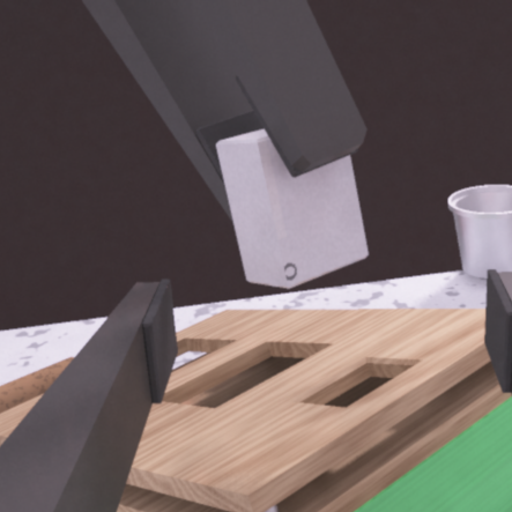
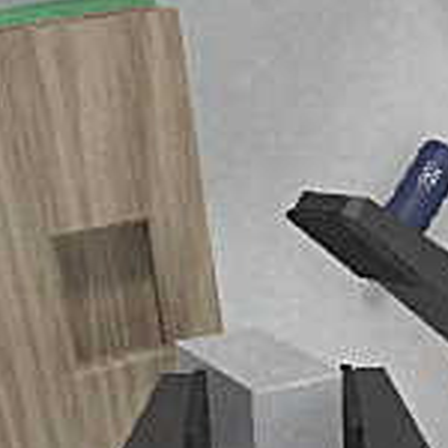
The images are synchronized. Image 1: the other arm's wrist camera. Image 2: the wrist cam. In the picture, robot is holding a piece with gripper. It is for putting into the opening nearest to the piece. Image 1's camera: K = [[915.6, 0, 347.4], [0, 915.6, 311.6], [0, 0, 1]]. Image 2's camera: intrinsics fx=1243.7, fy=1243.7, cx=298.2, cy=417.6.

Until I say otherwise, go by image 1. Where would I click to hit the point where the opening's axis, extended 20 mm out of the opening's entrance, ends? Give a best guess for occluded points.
[331, 292]
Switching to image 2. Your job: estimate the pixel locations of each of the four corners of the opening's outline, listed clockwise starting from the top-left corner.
[55, 241], [149, 222], [169, 349], [80, 370]
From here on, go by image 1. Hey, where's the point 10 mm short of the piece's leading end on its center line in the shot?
[298, 220]
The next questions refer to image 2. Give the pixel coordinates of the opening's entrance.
[114, 297]
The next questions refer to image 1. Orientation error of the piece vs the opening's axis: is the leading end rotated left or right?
Left
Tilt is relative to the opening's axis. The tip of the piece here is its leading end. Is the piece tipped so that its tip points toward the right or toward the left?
Its tip points toward the left.
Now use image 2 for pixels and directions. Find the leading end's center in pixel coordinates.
[218, 396]
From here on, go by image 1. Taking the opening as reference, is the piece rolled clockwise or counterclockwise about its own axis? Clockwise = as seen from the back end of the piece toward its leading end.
Clockwise
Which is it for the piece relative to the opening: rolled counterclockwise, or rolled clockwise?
Clockwise
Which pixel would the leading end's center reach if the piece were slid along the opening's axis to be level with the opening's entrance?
[346, 402]
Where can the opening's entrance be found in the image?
[356, 380]
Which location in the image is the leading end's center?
[308, 270]
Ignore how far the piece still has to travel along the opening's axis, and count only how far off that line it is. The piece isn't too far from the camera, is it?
No, it isn't.
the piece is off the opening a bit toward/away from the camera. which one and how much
toward, 12 mm
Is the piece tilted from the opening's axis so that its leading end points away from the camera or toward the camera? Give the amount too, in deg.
Away, 3°
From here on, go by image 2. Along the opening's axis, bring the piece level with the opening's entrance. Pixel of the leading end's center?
[163, 345]
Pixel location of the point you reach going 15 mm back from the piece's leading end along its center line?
[261, 425]
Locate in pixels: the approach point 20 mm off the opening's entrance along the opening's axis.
[148, 329]
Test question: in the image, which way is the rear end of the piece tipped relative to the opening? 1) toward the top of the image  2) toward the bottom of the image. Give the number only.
1
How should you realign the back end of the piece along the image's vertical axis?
Tilt it down
